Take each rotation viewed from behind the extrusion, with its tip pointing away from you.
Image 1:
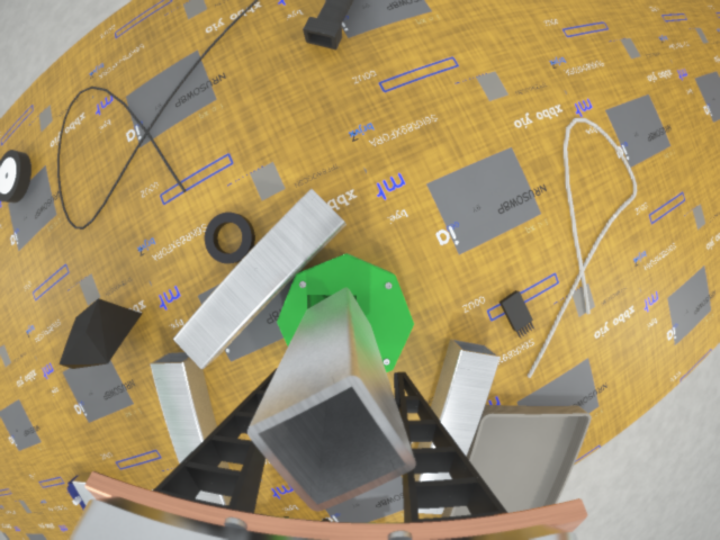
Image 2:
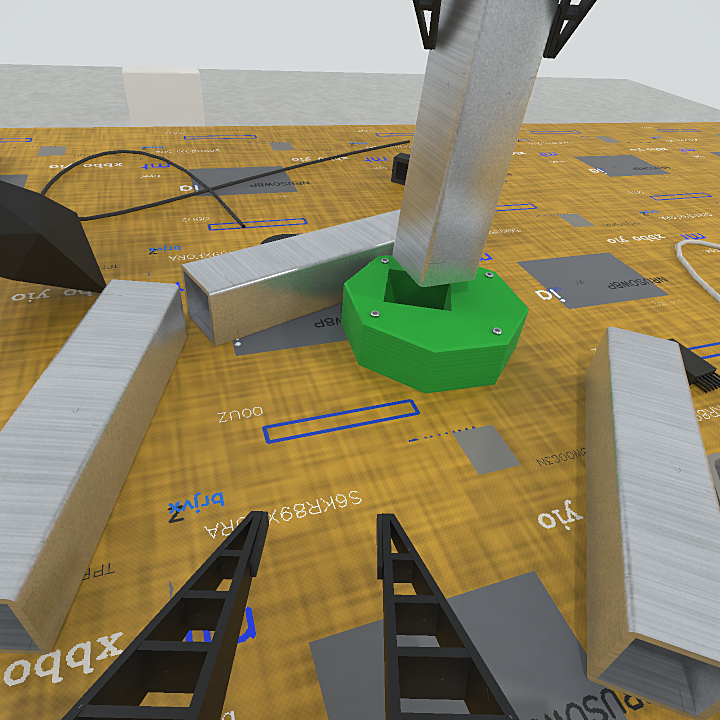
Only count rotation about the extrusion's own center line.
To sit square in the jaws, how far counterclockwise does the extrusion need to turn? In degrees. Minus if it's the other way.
-31

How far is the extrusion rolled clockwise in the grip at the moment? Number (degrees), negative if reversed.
-31
